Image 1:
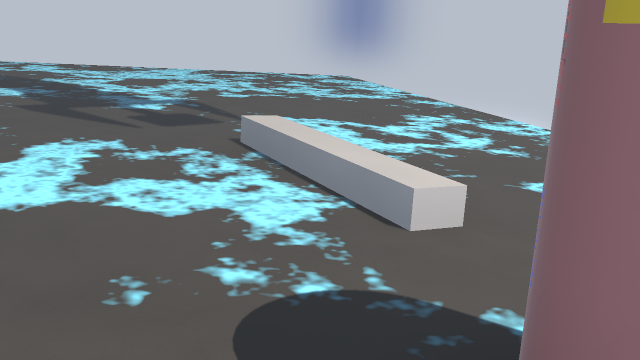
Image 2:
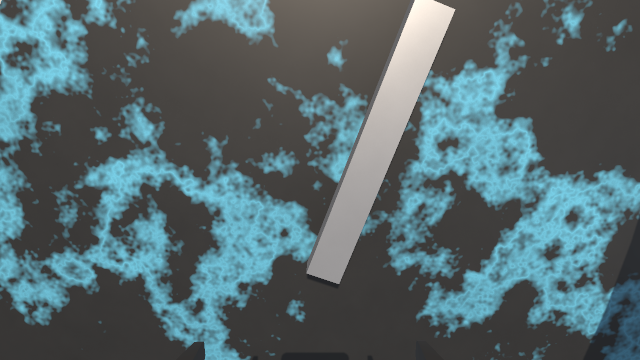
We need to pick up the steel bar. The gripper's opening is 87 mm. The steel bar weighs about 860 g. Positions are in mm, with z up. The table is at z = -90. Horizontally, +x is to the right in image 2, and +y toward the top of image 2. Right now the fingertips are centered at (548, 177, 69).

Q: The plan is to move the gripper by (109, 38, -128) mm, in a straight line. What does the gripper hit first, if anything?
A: Nothing

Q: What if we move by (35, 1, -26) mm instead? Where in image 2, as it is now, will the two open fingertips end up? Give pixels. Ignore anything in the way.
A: (293, 310) and (475, 309)

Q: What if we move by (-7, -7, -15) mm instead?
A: (199, 341) and (391, 340)

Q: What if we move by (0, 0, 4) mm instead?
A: (201, 355) and (418, 354)
